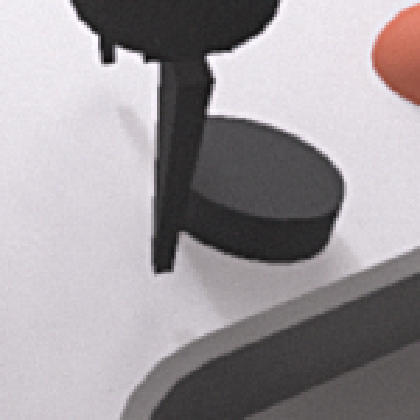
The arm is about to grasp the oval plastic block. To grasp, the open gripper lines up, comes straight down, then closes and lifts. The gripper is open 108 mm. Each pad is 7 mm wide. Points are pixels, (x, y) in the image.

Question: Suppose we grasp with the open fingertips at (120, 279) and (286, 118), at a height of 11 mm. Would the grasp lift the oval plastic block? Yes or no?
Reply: Yes
